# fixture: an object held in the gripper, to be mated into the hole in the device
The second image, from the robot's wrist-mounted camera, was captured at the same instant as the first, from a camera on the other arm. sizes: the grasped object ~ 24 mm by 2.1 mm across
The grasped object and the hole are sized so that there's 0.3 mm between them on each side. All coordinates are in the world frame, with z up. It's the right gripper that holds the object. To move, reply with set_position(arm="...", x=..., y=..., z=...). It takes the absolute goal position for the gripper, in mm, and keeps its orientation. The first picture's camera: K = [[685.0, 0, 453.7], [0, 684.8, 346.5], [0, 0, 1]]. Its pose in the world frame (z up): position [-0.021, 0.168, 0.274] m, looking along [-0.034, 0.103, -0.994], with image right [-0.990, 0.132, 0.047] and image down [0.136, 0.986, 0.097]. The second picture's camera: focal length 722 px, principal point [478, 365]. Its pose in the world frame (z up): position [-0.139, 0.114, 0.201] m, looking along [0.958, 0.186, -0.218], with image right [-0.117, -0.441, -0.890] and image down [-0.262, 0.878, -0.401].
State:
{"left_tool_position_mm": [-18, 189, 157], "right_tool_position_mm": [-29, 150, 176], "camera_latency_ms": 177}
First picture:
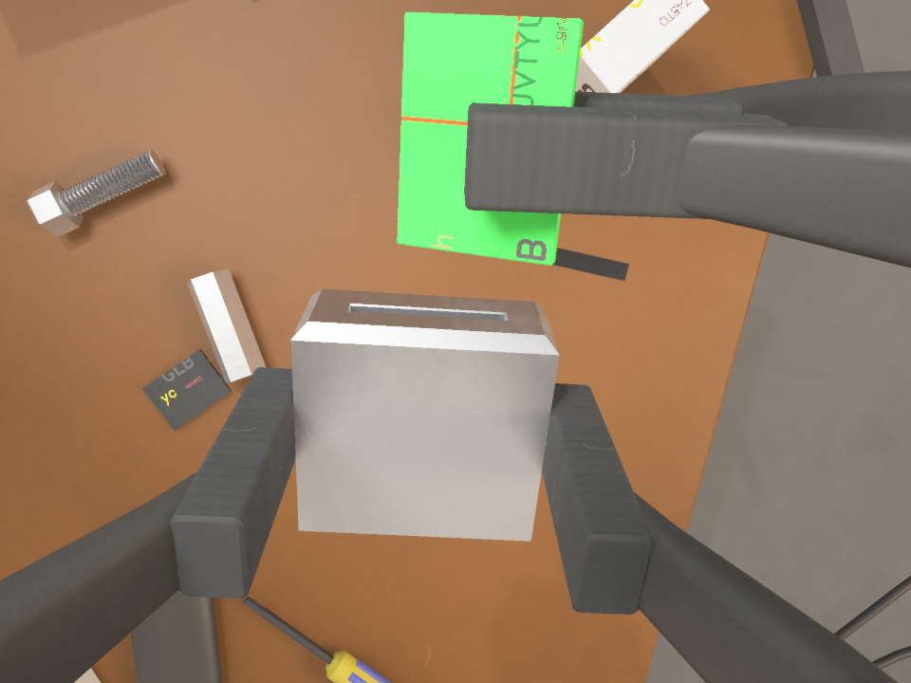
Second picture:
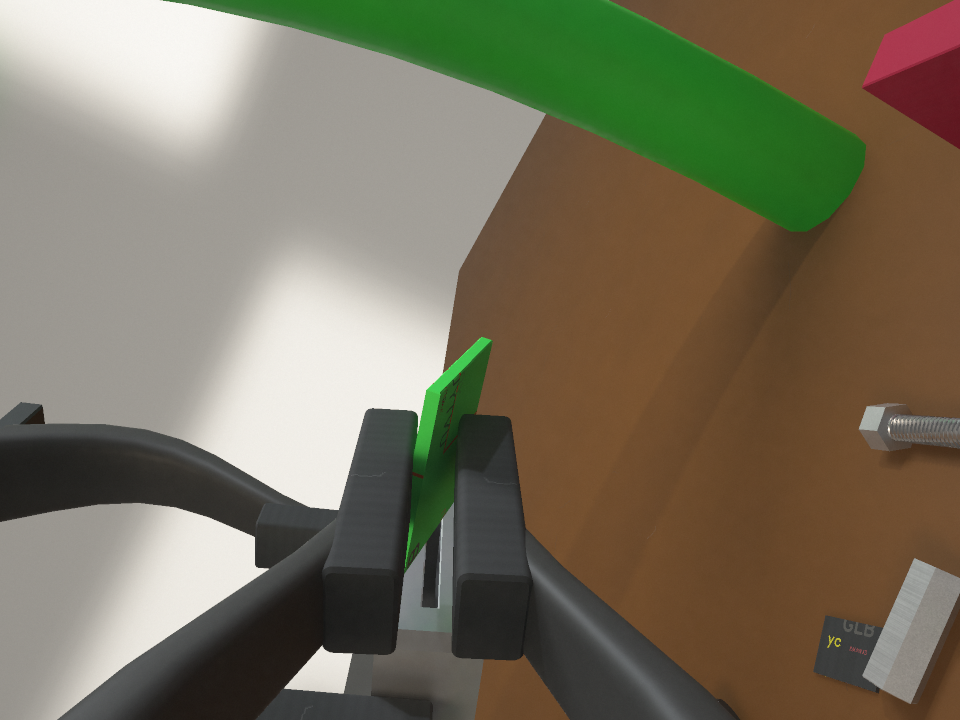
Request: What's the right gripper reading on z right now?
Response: 176
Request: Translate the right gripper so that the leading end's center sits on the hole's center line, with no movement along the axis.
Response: set_position(arm="right", x=-23, y=148, z=174)
